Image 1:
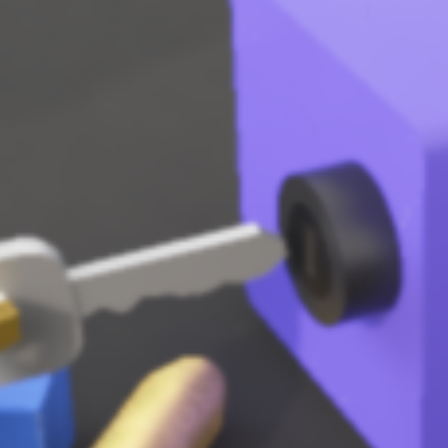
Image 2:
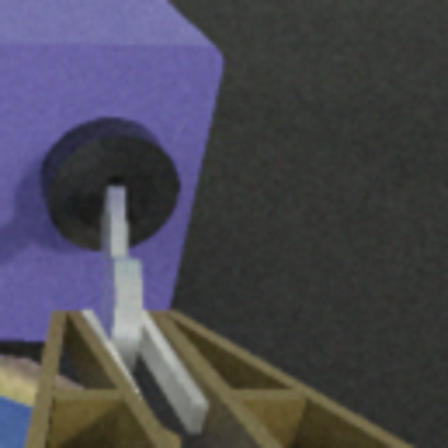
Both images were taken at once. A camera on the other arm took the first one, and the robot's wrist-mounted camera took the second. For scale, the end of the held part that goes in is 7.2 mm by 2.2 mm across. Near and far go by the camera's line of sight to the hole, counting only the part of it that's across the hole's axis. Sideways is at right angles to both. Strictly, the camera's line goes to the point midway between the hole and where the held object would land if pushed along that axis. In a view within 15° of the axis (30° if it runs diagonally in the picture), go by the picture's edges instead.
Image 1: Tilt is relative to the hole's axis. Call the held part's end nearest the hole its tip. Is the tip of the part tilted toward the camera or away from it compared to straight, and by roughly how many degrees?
Toward the camera, 12.8°

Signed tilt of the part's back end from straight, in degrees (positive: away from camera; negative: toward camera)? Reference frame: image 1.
+12.8°
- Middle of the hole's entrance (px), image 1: (309, 251)
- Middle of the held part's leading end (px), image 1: (283, 245)
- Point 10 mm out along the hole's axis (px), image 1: (238, 269)
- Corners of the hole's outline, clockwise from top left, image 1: (305, 222), (313, 231), (314, 279), (306, 270)
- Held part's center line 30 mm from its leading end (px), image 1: (53, 303)
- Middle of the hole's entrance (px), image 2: (113, 195)
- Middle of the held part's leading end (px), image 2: (113, 197)
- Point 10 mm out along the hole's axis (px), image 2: (127, 222)
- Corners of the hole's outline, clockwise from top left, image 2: (109, 174), (124, 175), (117, 216), (102, 216)
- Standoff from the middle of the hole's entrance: 3.3 mm
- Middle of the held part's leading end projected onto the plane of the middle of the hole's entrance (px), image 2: (108, 188)
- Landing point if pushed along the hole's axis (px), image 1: (306, 239)

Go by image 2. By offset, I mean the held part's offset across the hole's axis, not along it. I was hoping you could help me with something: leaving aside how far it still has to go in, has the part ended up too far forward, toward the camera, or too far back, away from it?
forward

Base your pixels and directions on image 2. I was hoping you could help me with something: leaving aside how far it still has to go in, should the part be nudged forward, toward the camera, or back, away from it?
back
